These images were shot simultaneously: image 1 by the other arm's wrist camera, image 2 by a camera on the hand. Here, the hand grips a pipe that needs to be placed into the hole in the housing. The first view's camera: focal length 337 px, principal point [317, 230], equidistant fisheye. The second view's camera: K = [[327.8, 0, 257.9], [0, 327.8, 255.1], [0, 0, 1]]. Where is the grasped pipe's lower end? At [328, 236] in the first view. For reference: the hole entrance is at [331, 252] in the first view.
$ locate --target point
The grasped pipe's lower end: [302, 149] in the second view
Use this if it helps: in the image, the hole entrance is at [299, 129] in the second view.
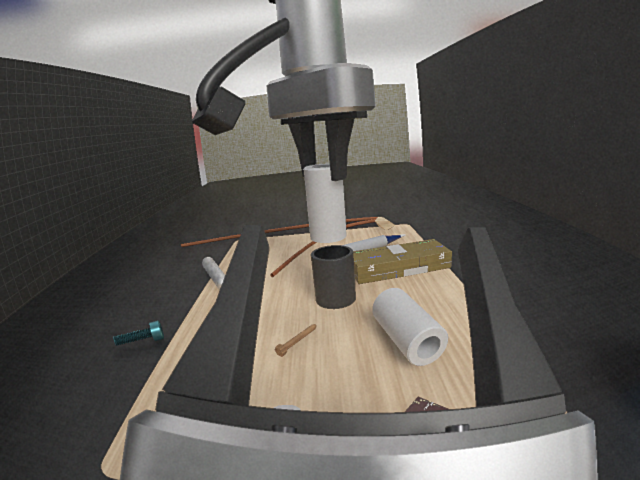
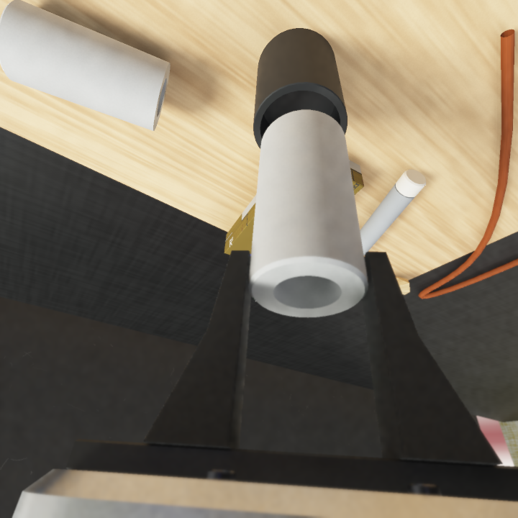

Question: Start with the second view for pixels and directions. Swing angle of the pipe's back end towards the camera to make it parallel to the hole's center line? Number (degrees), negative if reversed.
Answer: -0.4
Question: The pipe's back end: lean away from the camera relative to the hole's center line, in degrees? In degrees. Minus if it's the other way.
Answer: -0.4
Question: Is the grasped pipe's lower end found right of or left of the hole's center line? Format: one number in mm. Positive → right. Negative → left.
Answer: 0.7
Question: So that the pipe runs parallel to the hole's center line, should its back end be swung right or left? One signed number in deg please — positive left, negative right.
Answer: -1.3
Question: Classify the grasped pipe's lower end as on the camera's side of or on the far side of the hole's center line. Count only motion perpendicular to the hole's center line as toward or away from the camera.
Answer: Camera's side
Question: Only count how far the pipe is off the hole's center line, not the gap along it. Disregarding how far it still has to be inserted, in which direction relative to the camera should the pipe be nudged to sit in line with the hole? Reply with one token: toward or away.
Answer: away
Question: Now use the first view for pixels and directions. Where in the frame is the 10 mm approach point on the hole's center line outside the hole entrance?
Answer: [331, 242]
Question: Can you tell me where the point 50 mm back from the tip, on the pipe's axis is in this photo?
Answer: [324, 185]
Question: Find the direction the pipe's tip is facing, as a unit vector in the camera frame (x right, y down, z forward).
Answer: [0.09, 0.95, 0.32]
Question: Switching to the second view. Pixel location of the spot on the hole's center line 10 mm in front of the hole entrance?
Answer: [300, 143]
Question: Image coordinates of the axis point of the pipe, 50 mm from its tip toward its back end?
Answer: [305, 244]
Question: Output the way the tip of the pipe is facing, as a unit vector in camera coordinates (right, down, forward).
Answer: [0.06, -0.81, 0.58]
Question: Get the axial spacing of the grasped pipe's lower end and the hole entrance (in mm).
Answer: 17.1 mm
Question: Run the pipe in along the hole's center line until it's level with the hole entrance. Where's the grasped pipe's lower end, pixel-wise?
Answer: [301, 125]
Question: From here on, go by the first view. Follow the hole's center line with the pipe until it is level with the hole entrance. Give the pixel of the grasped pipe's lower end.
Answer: [329, 252]
